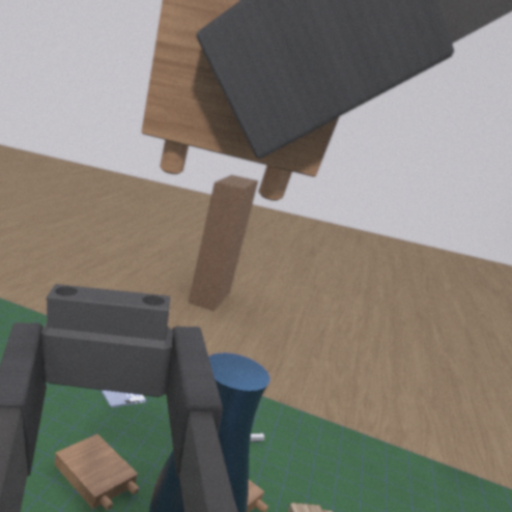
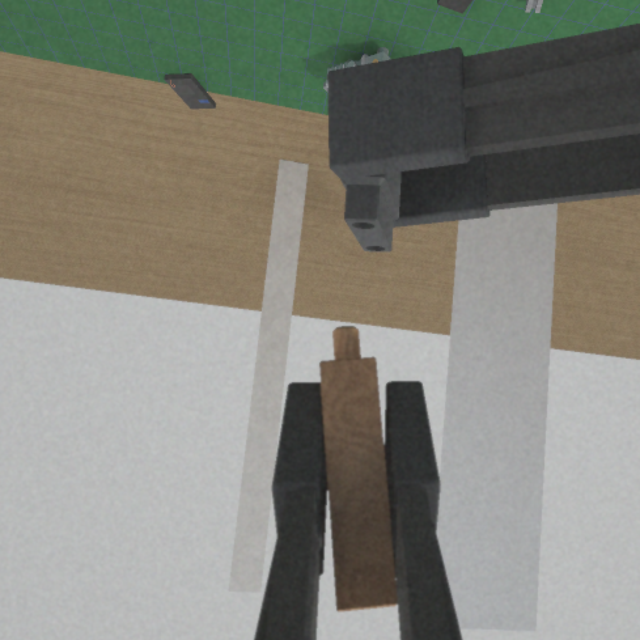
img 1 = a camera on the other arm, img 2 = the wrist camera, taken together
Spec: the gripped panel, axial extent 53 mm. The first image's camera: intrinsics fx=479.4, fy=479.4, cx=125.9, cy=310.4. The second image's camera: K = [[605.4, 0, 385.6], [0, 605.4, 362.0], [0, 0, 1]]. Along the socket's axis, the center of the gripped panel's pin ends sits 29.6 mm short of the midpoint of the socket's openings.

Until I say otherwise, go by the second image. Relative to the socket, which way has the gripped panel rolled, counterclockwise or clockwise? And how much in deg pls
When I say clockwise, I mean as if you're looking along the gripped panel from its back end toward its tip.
10° clockwise
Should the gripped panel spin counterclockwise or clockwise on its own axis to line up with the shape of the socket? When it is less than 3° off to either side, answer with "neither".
Counterclockwise
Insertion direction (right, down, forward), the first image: [-0.05, 0.89, 0.46]
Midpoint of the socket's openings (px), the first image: [109, 295]
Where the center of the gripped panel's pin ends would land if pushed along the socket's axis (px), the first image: [202, 305]
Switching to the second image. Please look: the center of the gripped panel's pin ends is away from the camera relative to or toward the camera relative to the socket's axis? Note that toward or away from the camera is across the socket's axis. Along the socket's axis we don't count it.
Toward
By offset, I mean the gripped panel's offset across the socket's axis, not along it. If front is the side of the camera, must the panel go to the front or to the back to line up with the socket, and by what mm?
To the back, 22.8 mm.
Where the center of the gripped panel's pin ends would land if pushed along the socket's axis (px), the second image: [354, 210]
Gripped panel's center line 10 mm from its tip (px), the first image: [232, 137]
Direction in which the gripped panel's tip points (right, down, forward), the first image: [-0.14, 0.79, 0.60]
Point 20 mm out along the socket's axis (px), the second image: [365, 313]
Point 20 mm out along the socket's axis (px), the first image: [112, 217]
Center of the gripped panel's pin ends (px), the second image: [346, 340]
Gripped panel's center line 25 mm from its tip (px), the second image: [355, 454]
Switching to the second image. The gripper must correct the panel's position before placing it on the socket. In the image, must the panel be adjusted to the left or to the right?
To the right
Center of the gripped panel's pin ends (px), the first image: [219, 183]
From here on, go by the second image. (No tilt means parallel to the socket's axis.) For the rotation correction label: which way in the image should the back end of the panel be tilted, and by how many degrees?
Left, 8°
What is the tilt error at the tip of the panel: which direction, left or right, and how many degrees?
Left, 8°
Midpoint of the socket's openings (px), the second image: [369, 237]
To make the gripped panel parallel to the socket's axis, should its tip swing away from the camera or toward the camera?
Toward
